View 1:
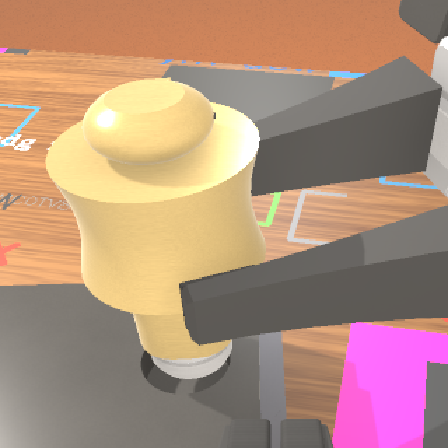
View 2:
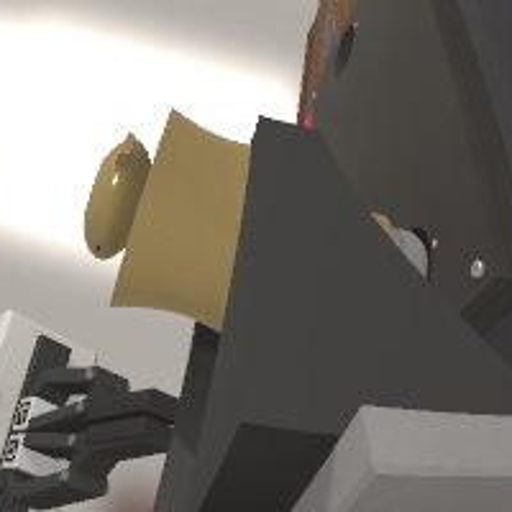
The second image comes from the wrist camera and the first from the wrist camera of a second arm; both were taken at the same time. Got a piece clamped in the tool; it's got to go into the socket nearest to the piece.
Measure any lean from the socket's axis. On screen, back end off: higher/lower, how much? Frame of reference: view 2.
Higher, 3°
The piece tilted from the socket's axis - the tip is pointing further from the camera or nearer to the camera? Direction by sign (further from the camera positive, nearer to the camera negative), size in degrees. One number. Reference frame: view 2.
1
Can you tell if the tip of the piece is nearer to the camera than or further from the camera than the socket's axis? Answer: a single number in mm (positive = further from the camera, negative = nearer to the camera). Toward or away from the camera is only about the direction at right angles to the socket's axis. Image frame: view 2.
-3.0
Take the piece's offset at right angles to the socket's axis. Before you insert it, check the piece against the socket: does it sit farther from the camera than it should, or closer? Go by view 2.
Closer
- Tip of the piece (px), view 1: (192, 352)
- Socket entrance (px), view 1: (185, 359)
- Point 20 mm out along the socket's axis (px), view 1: (178, 318)
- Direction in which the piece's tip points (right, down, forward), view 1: [0.05, 0.70, 0.71]
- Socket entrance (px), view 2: (405, 278)
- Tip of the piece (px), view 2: (404, 281)
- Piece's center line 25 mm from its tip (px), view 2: (324, 260)
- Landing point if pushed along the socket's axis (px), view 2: (409, 282)
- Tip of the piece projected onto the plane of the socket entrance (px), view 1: (193, 354)
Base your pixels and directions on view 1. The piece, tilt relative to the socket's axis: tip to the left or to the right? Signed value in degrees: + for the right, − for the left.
1
